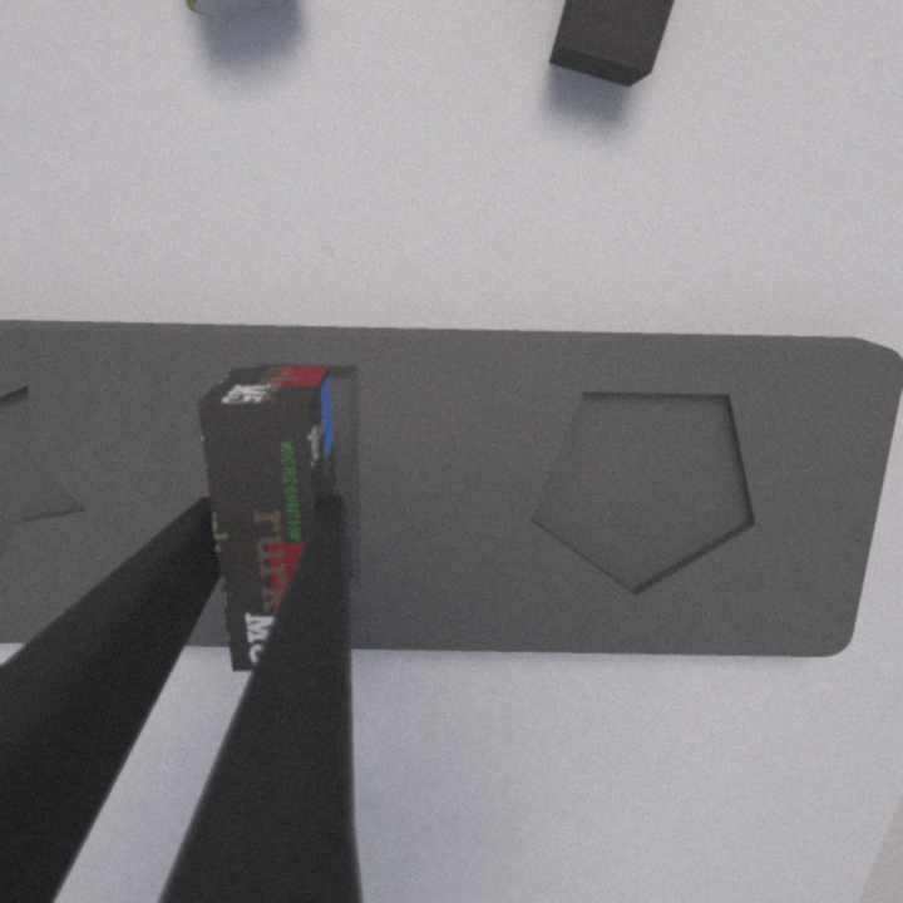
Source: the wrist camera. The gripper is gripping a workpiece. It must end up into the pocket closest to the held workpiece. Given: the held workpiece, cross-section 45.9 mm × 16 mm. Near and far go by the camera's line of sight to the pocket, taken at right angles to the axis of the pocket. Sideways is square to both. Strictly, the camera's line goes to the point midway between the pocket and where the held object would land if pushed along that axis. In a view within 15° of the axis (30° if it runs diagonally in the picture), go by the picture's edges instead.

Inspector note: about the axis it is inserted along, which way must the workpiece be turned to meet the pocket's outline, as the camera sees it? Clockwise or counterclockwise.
clockwise
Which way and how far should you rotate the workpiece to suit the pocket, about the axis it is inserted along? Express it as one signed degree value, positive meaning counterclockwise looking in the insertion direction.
-2.1°
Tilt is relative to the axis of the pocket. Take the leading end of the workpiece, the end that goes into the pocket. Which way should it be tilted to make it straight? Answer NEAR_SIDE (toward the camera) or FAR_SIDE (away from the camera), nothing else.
FAR_SIDE
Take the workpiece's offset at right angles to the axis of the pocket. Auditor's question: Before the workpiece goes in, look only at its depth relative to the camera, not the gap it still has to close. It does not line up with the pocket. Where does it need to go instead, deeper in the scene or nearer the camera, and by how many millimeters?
Deeper in the scene, 7.4 mm
